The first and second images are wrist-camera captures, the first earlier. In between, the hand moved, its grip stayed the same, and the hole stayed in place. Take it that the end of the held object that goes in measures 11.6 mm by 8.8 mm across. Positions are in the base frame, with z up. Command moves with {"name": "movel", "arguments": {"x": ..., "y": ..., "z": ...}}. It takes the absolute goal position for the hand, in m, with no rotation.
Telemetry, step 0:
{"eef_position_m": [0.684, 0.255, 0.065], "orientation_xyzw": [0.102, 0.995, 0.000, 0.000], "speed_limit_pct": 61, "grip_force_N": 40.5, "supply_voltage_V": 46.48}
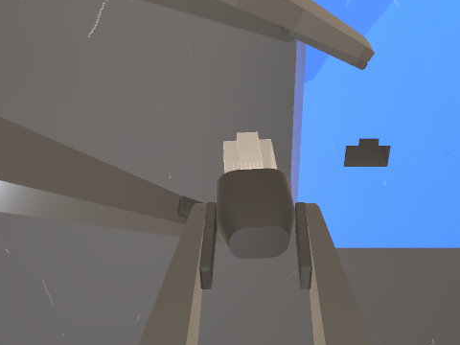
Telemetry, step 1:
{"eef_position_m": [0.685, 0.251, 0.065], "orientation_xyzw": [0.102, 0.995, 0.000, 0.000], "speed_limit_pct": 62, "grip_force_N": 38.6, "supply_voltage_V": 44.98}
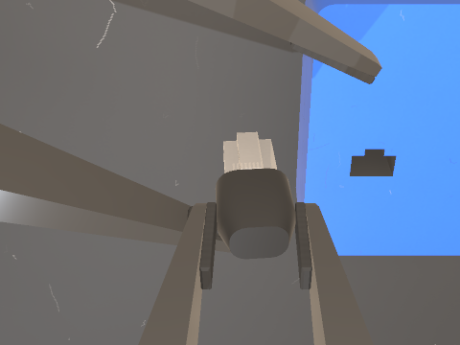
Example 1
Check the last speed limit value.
62%

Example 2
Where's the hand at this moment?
[0.685, 0.251, 0.065]

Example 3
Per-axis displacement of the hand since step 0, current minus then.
[0.001, -0.004, 0.000]
